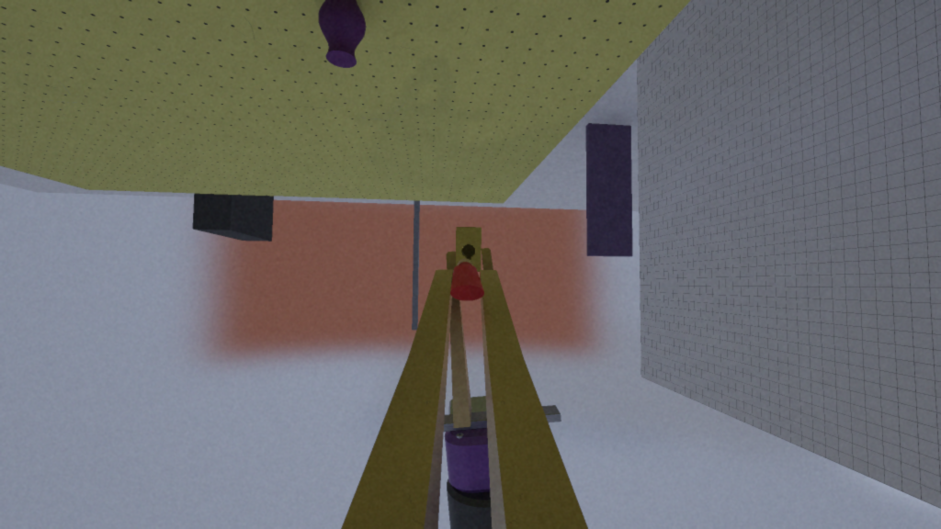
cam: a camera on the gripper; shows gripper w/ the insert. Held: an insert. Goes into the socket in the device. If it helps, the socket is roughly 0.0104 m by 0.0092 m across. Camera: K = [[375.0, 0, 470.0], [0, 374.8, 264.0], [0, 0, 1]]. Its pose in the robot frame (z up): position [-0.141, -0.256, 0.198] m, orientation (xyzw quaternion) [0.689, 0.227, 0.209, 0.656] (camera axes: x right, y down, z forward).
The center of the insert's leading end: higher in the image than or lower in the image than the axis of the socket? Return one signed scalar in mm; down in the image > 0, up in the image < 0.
4.9
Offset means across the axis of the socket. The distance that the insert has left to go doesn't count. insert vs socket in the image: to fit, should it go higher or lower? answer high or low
high
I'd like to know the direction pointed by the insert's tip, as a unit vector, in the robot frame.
[0.56, -0.81, -0.16]
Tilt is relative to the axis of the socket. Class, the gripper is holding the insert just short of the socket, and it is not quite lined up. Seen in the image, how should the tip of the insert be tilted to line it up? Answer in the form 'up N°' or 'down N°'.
down 2°
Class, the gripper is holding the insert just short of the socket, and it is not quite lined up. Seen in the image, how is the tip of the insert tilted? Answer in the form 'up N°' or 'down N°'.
up 2°
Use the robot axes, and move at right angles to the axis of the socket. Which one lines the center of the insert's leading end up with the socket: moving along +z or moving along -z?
-z
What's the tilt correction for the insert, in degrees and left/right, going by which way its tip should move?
3° right
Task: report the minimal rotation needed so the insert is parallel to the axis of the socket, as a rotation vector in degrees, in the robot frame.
[-1, -1, 3]
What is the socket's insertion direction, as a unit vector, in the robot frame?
[0.60, -0.79, -0.13]
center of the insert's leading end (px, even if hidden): (464, 266)
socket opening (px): (468, 251)
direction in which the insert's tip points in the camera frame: [-0.03, -0.11, 0.99]
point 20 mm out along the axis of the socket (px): (467, 252)
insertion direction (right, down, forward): [0.03, -0.08, 1.00]
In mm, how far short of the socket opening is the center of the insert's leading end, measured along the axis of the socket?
Hard to tell when looking along the axis: probably 54 to 80 mm. A side view would settle it.
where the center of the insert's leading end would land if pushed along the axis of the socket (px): (468, 258)
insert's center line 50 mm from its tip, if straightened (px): (459, 277)
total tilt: 3°
